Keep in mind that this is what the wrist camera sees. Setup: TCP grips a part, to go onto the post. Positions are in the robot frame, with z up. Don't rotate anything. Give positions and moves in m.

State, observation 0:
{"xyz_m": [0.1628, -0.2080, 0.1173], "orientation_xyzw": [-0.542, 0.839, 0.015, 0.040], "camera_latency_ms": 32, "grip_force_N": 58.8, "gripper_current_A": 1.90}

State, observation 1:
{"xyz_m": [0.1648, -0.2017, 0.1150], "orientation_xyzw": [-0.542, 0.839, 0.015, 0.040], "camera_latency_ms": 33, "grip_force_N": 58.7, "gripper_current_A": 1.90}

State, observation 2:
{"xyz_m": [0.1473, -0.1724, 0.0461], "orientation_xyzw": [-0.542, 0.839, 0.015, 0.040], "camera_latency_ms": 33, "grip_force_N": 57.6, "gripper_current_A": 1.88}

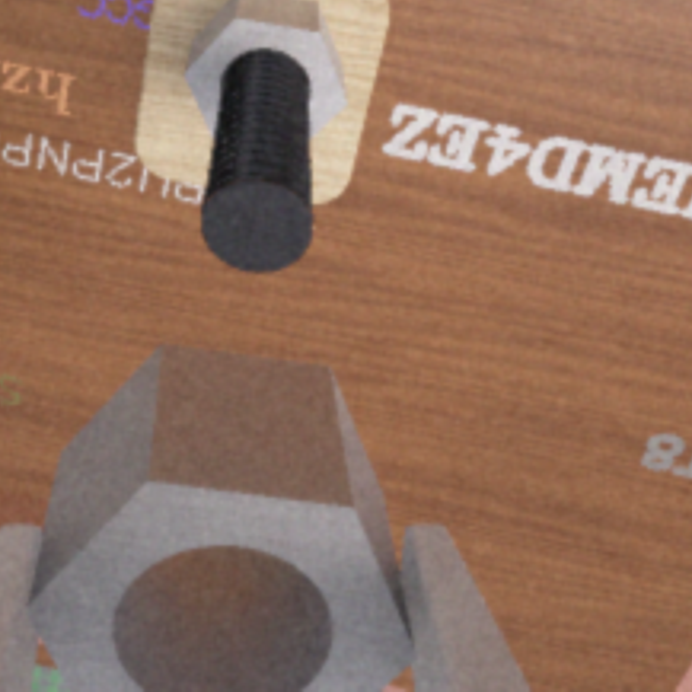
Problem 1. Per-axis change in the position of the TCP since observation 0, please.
[-0.0155, 0.0356, -0.0712]

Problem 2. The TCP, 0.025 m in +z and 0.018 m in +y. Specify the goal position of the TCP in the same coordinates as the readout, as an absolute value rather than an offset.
[0.1473, -0.1544, 0.0711]
